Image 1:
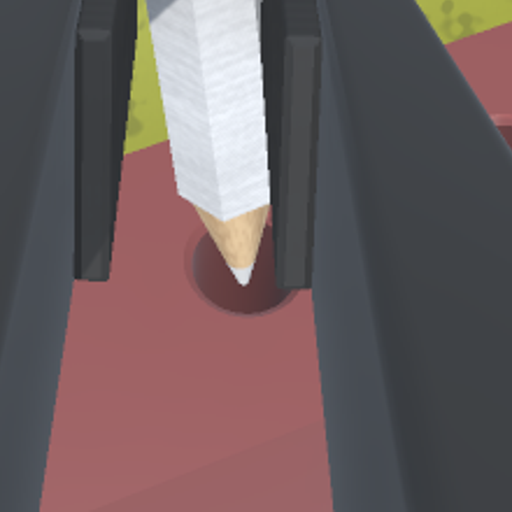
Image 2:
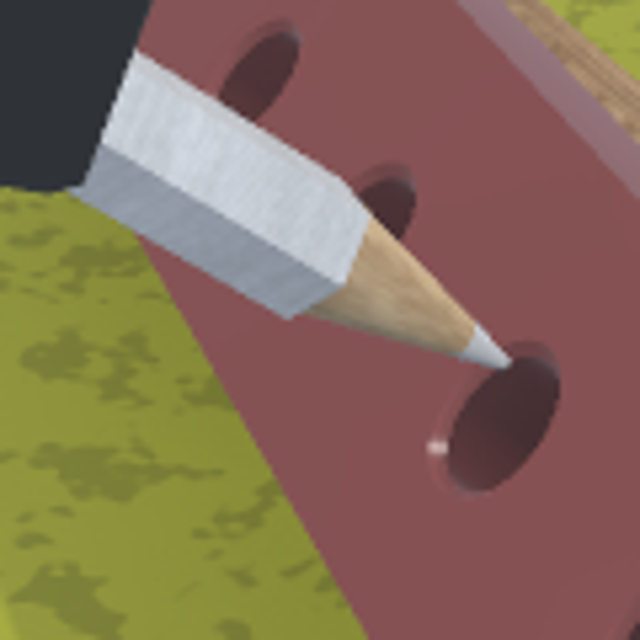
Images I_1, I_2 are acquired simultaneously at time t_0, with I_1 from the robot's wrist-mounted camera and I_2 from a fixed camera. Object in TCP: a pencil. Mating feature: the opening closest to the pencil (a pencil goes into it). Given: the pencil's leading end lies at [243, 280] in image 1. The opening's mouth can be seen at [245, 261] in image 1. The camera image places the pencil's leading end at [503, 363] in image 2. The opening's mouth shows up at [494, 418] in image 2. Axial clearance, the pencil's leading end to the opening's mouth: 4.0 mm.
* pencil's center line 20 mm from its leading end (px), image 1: [228, 167]
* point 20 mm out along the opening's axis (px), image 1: [252, 152]
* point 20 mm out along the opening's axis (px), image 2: [298, 279]
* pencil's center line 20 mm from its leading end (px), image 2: [303, 242]
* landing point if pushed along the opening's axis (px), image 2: [541, 390]
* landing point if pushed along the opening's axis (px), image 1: [242, 300]
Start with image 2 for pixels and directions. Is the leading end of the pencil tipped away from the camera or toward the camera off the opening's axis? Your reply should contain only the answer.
away
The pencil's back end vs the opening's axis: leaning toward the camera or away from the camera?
toward
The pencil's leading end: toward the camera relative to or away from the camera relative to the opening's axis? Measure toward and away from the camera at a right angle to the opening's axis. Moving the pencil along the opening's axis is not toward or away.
toward
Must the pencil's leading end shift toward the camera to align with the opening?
no
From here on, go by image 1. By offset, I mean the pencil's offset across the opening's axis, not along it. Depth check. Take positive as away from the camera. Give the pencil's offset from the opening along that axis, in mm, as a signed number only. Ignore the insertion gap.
-5
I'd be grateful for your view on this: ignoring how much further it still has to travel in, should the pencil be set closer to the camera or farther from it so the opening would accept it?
farther
